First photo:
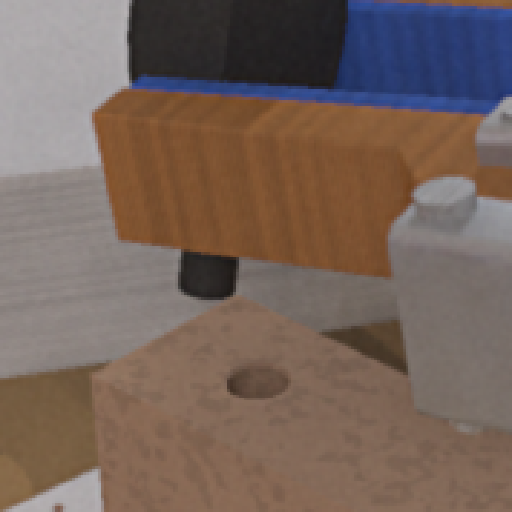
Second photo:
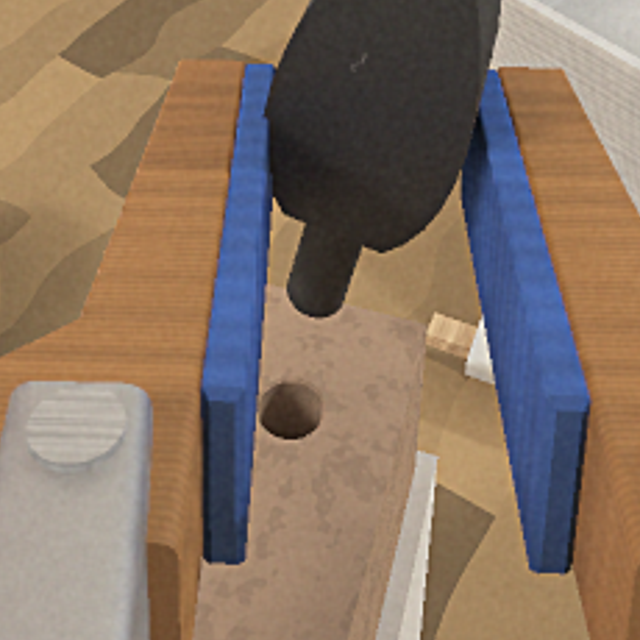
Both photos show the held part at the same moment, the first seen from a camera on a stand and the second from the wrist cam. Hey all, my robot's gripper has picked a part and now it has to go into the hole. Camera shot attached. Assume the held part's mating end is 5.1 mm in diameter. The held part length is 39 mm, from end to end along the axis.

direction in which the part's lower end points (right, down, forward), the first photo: [-0.14, 0.90, 0.41]
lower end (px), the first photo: [206, 289]
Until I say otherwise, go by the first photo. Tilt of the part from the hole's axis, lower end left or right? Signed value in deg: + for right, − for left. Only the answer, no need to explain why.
-9.2
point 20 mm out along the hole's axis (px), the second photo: [292, 232]
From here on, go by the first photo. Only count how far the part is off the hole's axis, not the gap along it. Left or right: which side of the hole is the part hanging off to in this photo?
left
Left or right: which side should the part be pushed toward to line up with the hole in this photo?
right
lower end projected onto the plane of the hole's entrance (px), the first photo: [210, 355]
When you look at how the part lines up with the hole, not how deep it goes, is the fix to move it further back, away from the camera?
No
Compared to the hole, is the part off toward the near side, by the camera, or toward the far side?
Toward the far side, 5 mm.
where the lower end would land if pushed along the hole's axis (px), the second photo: [313, 349]
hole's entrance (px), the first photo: [257, 380]
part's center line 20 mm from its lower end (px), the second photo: [367, 129]
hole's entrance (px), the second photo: [290, 407]
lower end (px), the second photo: [315, 293]
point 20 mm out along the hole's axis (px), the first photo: [248, 184]
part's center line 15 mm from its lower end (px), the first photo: [225, 132]
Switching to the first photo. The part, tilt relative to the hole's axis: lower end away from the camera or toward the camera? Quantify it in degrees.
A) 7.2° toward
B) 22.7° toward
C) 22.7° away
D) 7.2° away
A
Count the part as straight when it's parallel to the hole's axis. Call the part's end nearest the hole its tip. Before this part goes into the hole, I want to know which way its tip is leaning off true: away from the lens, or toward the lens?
Toward the lens
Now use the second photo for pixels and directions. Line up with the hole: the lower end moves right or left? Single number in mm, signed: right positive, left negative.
-2
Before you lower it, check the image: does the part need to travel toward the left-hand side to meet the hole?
Yes
